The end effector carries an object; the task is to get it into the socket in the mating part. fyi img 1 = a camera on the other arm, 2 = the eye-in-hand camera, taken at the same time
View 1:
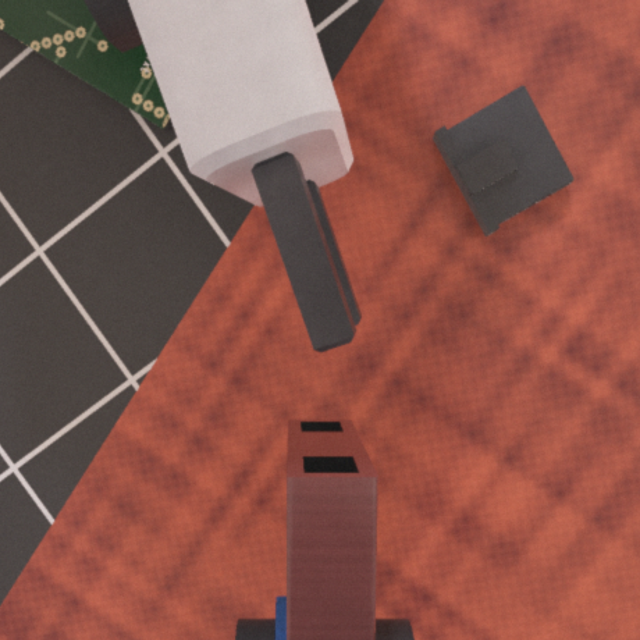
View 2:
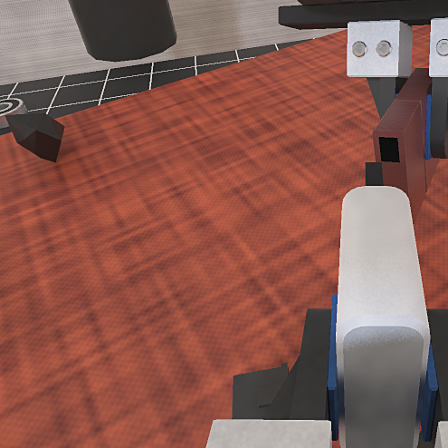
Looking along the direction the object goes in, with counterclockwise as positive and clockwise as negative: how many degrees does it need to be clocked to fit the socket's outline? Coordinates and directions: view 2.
7°
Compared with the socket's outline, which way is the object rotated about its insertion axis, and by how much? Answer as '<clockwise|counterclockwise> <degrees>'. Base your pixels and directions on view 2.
clockwise 7
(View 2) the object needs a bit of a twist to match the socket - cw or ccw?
ccw
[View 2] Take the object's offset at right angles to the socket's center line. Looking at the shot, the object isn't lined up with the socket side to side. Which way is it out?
Left
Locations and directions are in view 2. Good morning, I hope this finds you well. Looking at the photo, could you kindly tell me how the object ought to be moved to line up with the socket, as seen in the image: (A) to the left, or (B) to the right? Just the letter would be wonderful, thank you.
B
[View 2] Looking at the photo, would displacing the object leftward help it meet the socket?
No
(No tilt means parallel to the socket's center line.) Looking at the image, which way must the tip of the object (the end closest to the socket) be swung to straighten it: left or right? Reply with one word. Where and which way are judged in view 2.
right
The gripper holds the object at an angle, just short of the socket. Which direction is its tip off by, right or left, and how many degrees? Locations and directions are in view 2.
Left, 17 degrees
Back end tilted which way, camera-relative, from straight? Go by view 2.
Toward the camera.
